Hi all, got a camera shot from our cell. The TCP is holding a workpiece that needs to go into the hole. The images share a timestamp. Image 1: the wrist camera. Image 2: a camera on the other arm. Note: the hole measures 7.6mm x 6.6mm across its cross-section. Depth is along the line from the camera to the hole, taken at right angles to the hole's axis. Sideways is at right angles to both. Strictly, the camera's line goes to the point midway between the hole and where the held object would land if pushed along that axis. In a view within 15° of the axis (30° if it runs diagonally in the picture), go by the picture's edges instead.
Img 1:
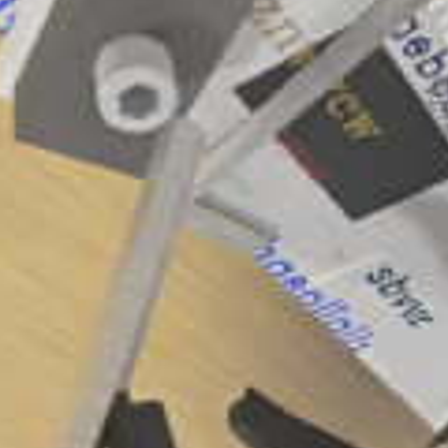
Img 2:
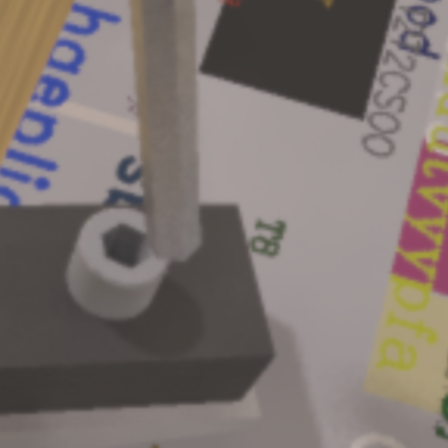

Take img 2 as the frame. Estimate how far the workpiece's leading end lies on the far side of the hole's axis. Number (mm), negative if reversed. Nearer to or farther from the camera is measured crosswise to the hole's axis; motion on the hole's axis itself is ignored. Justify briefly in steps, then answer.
Img 2: leading end at [173, 245], hole at [126, 245]
Img 1: leading end at [185, 129], hole at [139, 101]
Let g be the gap along the axis, d the offset away from img 2's camera, and s the offset to the right in img 2
s ≈ 5.7 mm
In img 2 it looks 2.4 mm out along the axis: 0.59 g + 0.81 d - 0.03 s = 2.4
In img 1 it looks 5.3 mm out along the axis: 0.61 g - 0.71 d - 0.34 s = 5.3
Solving: g = 8.4 mm, d = -3.0 mm
Answer: -3.0

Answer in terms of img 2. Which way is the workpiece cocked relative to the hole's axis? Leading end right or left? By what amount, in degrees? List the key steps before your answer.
Leading end at [173, 245]
30 mm back along its center line: [164, 50]
If it were straight, that would be at [249, 95]
The difference has a component of 96.8 px left
At about 9.2 px/mm, that's 96.8 / 9.2 = 10.5 mm
Its rear end leans asin(10.5 / 30) = 20° that way, so its leading end points right
Answer: Right, 20 degrees

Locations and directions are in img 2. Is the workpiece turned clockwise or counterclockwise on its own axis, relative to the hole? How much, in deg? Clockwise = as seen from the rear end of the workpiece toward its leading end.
Counterclockwise, 11 degrees

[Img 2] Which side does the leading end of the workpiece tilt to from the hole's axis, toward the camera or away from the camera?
Toward

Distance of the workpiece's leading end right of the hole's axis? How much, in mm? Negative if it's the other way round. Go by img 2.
5.7

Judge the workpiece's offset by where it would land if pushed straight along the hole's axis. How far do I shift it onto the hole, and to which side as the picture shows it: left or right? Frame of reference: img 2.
5.7 mm to the left
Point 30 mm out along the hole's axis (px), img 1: [159, 234]
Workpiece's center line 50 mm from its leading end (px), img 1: [89, 413]
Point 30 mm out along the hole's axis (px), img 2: [188, 105]
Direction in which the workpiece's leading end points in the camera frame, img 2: [0.08, 0.65, 0.75]
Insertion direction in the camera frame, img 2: [-0.22, 0.47, 0.86]
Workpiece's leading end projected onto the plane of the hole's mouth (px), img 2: [156, 279]
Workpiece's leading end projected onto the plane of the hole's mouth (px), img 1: [178, 96]

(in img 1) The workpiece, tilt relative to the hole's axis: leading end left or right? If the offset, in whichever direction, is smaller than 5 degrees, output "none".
Right
